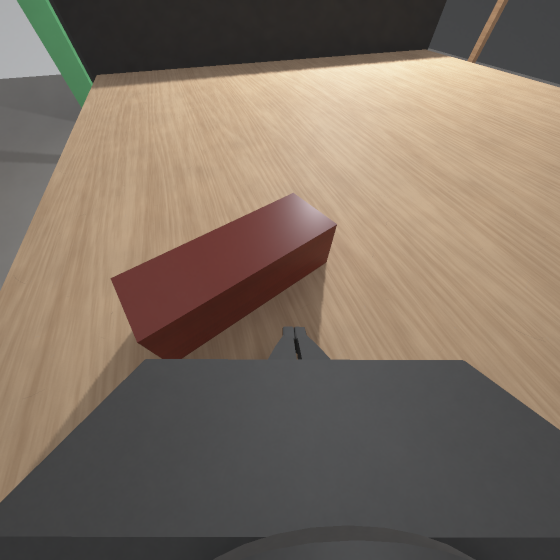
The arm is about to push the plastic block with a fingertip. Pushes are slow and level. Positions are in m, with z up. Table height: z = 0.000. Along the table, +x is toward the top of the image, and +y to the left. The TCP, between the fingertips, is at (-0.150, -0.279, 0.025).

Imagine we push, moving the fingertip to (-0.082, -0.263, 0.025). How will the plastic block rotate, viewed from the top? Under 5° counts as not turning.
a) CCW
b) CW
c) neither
a

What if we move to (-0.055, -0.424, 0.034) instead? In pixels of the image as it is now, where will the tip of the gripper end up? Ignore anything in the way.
(450, 229)

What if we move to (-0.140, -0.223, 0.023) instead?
(216, 321)
